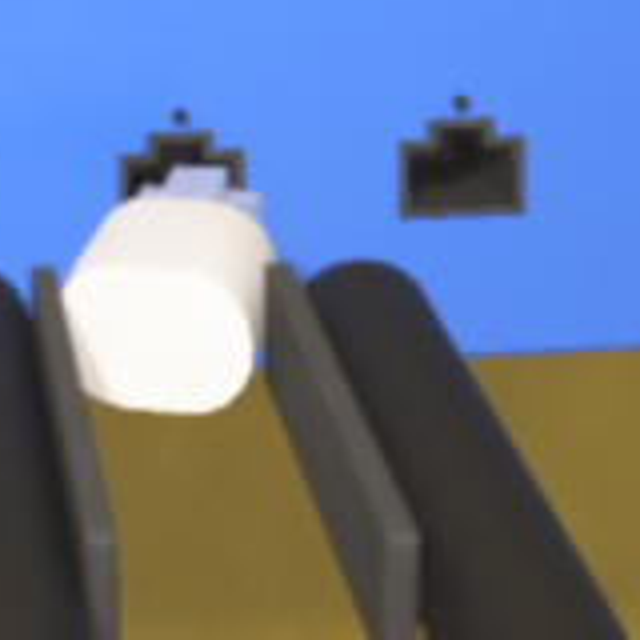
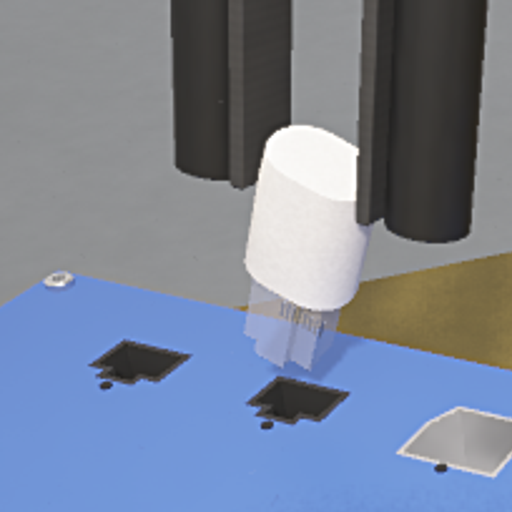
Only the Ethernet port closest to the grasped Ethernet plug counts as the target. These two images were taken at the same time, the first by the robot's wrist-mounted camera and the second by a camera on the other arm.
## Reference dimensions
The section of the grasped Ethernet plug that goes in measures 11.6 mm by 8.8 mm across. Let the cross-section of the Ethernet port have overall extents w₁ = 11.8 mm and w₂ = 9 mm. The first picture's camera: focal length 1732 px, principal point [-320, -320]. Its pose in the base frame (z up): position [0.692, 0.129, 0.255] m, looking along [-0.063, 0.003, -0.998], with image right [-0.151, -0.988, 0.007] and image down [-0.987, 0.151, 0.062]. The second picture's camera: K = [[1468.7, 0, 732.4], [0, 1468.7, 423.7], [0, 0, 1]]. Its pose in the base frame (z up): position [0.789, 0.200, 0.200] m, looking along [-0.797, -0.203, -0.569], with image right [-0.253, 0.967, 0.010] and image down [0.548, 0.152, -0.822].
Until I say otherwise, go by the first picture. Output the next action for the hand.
Tilt the grasped Ethernet plug's back end 23.8° right and 4.5° down in the image, pivoting on its tip. Shift the grasped Ethernet plug 1.3 mm right and 1.2 mm down in the image. Then guide it straight in.
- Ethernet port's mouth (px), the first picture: [181, 191]
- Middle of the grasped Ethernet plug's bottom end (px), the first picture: [204, 220]
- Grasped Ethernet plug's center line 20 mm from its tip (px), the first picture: [178, 277]
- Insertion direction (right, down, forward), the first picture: [-0.01, -0.06, 1.00]
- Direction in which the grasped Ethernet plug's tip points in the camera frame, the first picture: [0.40, 0.02, 0.92]
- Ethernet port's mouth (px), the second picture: [298, 398]
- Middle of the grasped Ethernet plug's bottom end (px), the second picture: [288, 340]
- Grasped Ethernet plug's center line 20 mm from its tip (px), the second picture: [306, 251]
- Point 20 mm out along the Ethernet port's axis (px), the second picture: [277, 290]
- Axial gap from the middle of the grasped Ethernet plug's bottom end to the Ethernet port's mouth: 12.0 mm
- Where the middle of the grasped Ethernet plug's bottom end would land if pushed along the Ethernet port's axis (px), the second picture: [300, 404]
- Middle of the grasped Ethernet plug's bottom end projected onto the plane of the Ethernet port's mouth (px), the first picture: [170, 180]

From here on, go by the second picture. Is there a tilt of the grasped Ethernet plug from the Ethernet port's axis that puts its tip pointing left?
Yes
